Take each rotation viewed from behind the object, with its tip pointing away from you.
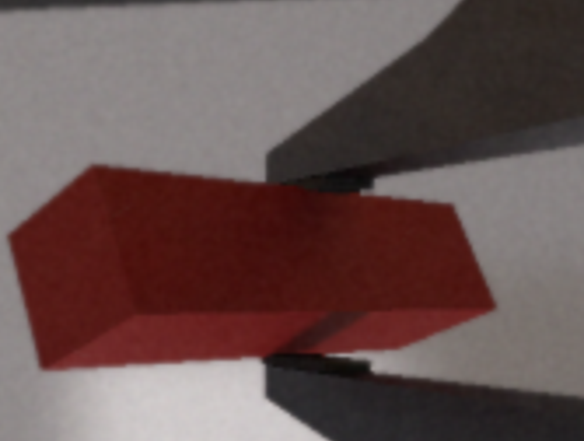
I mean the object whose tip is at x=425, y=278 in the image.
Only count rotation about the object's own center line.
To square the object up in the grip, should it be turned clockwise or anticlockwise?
clockwise
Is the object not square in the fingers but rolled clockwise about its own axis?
no
